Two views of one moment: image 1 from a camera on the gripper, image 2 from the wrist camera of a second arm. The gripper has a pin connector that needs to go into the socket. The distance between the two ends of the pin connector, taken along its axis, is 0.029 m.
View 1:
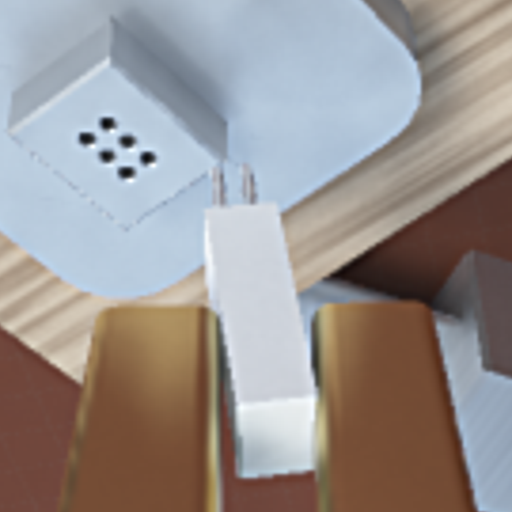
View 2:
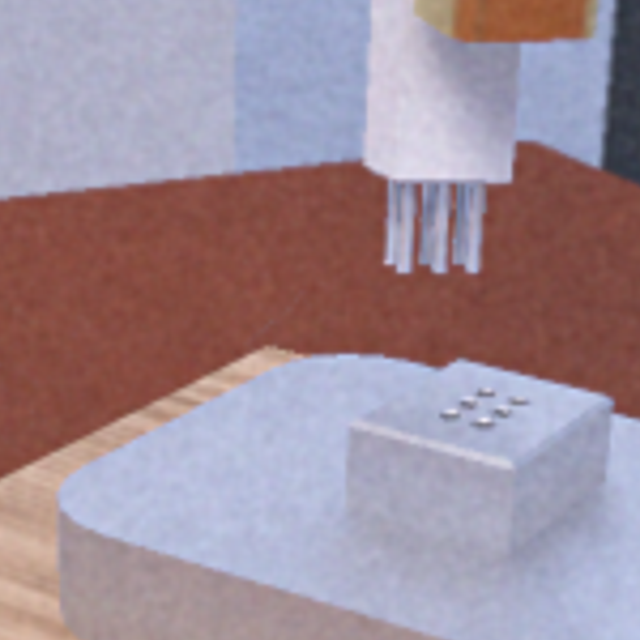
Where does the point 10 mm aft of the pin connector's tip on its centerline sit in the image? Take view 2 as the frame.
[440, 123]
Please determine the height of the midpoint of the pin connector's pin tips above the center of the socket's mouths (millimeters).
6.7 mm
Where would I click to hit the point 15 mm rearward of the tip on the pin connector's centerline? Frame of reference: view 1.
[254, 312]
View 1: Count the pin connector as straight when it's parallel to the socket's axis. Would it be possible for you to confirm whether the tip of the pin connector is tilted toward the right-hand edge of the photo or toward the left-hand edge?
It is tilted toward the left-hand edge.
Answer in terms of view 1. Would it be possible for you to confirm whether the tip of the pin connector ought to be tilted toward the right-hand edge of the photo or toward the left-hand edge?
It ought to be tilted toward the right-hand edge.
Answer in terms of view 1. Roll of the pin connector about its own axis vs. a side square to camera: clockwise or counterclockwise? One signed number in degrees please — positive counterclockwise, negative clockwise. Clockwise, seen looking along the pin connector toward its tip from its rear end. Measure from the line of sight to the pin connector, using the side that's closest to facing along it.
-7
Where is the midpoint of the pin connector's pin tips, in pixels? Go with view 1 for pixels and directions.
[231, 191]
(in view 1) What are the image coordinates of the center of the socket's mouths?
[117, 149]
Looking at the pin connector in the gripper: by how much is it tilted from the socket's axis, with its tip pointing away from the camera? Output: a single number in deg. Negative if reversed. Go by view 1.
-2
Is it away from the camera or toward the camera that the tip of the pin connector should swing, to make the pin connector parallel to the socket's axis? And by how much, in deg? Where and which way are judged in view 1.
Away, 2°
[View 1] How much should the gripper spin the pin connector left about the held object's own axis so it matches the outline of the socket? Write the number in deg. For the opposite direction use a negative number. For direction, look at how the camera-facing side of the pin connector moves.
40
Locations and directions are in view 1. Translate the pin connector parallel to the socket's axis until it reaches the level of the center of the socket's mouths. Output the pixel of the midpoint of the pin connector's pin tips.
[231, 145]
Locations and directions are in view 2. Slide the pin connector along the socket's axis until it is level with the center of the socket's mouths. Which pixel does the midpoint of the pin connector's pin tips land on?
[427, 356]
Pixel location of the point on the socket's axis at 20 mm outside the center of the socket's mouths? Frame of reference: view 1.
[107, 299]
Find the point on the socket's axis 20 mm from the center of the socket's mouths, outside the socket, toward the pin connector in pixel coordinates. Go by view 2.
[504, 117]
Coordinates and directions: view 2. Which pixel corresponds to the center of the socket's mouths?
[484, 407]
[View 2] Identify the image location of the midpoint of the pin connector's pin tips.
[432, 267]
